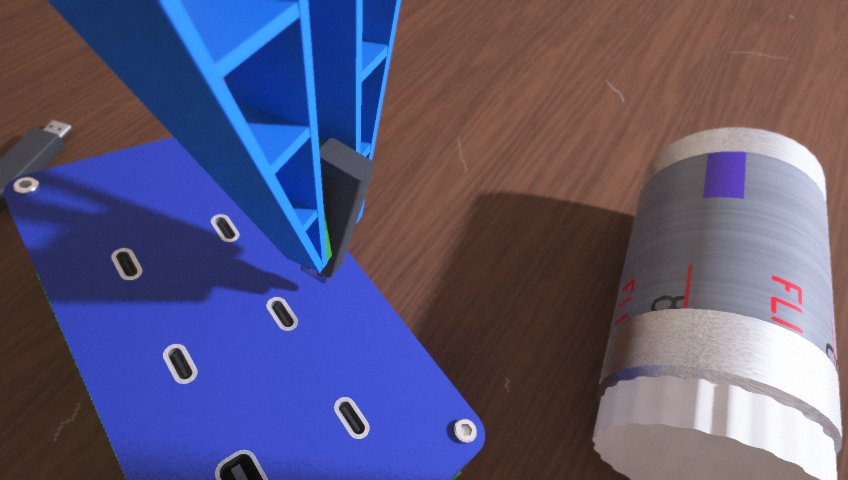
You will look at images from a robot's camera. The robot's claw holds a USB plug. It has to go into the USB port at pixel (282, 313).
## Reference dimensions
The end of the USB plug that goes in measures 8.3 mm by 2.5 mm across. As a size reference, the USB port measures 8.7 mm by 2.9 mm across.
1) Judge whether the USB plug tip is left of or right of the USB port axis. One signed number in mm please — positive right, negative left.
7.4

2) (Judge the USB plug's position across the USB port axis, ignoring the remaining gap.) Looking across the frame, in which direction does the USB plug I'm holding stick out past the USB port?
To the right.
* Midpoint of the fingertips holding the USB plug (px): (325, 236)

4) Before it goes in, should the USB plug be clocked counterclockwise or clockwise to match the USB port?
clockwise

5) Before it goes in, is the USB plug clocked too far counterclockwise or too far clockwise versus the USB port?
counterclockwise

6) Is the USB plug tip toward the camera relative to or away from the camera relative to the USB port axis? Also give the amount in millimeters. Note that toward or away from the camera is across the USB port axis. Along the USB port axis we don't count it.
Away, 8.3 mm
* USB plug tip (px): (314, 274)

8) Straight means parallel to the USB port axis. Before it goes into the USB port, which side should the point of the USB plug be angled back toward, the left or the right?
It should be angled back toward the right.

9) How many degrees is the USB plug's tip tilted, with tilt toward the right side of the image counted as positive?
-4.5°

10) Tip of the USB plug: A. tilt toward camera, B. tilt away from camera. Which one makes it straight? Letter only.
A

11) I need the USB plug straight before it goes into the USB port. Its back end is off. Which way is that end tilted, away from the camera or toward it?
Toward the camera.

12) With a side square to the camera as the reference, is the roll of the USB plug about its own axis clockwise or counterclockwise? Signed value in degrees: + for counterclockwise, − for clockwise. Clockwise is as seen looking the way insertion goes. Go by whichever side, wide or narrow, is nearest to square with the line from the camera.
-19.9
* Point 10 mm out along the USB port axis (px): (283, 292)
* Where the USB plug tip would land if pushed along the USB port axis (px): (313, 288)
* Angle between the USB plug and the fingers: 15.6°
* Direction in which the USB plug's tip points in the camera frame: [-0.30, 0.57, 0.76]
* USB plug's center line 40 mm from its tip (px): (342, 171)
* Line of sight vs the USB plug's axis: 32.2°
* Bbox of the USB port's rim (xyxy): [270, 300, 293, 327]
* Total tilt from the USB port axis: 5.6°
